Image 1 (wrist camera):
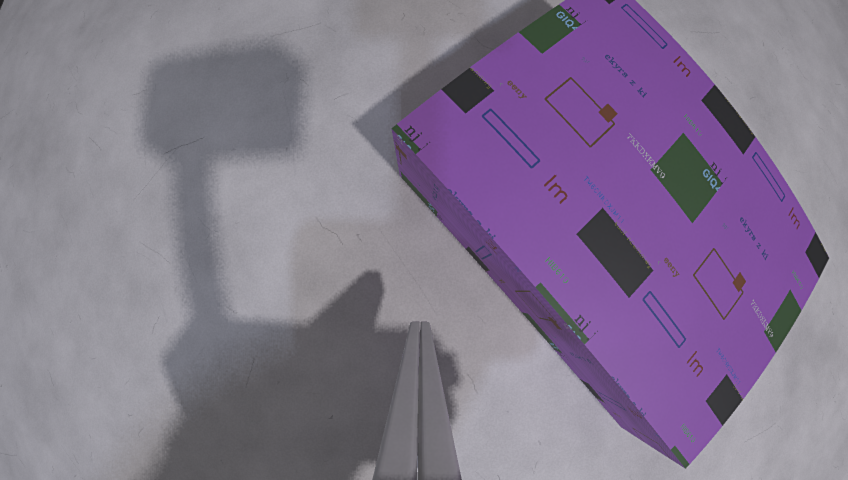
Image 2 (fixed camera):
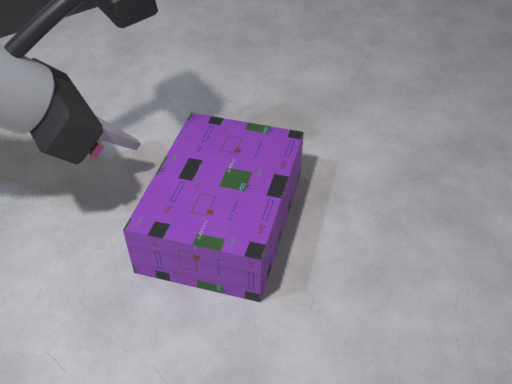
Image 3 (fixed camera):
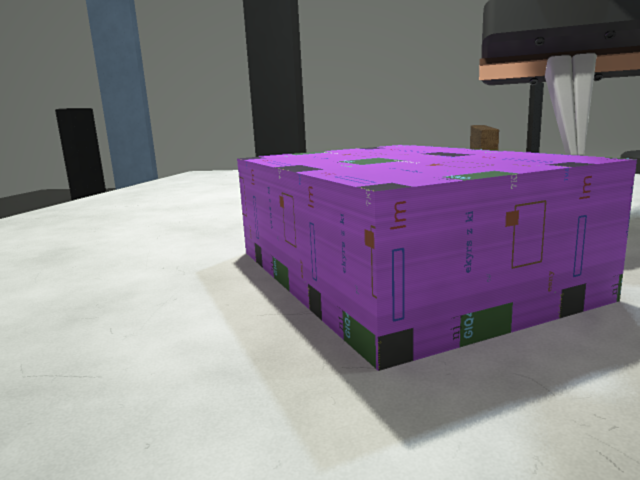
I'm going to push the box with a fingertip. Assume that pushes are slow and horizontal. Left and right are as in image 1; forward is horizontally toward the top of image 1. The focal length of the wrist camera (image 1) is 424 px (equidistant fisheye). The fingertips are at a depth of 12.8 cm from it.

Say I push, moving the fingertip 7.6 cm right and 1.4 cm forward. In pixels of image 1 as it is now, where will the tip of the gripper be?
(644, 278)

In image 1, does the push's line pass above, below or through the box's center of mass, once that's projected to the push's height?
Below it

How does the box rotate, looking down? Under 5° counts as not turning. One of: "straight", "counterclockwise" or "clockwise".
counterclockwise
